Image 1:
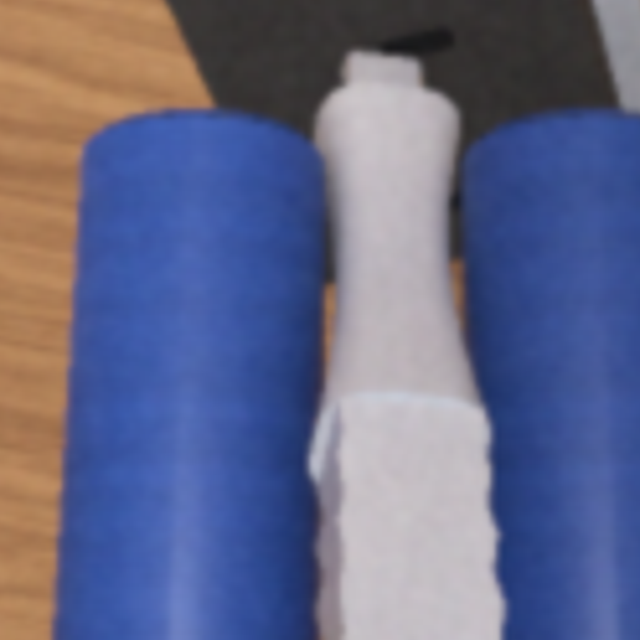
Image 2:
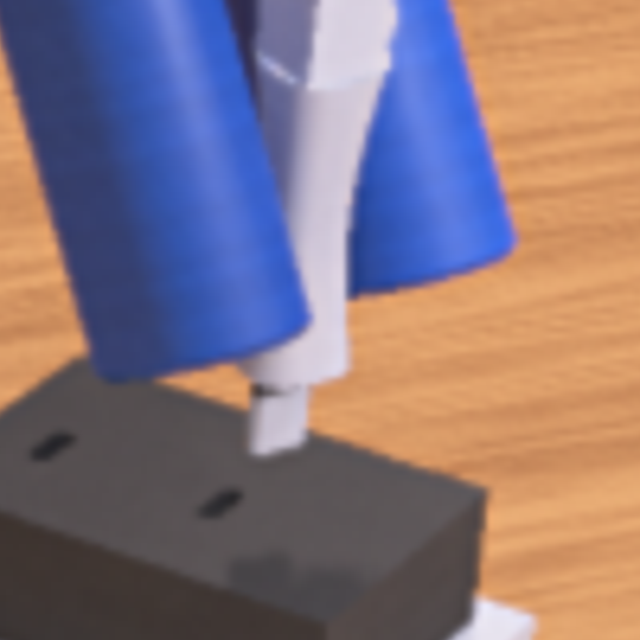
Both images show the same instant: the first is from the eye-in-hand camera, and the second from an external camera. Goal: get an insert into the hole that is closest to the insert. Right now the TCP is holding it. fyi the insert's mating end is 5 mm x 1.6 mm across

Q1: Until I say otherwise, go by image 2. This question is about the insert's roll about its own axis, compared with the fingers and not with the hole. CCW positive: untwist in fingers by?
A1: +10°

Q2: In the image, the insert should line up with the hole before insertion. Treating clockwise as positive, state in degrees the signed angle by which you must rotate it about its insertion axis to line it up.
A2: -26°

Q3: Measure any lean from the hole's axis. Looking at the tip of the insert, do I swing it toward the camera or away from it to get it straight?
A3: Toward

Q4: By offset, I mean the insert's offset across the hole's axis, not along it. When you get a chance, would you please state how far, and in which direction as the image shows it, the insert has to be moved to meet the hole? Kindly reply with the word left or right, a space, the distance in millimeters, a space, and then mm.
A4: left 3.6 mm

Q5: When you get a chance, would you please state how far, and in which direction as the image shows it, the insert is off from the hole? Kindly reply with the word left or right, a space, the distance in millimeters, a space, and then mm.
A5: right 3.6 mm

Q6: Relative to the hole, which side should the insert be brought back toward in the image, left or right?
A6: Left
